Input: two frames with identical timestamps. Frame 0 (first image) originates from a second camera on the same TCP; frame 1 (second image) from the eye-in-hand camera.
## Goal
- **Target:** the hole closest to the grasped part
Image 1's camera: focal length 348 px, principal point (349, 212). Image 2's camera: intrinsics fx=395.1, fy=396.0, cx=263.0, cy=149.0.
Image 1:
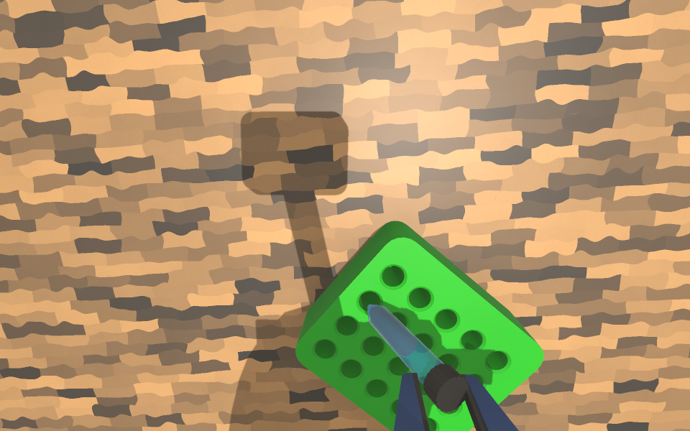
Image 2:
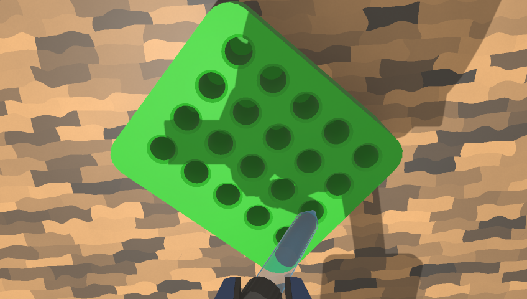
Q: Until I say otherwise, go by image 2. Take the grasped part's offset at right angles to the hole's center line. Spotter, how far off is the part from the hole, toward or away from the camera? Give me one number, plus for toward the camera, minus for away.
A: +1.3 mm
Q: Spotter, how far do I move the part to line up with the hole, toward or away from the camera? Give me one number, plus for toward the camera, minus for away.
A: -1.3 mm
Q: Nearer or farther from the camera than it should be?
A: nearer
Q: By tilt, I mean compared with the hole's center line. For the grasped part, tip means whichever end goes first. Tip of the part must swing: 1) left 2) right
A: 1
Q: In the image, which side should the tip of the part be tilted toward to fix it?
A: Left
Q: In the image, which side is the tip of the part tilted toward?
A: Right
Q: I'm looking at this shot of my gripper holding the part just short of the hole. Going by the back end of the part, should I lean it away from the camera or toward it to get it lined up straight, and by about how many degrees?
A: Away from the camera, 6.3°
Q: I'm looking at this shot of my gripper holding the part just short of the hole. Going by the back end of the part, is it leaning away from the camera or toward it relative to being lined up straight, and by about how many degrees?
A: Toward the camera, 6.3°
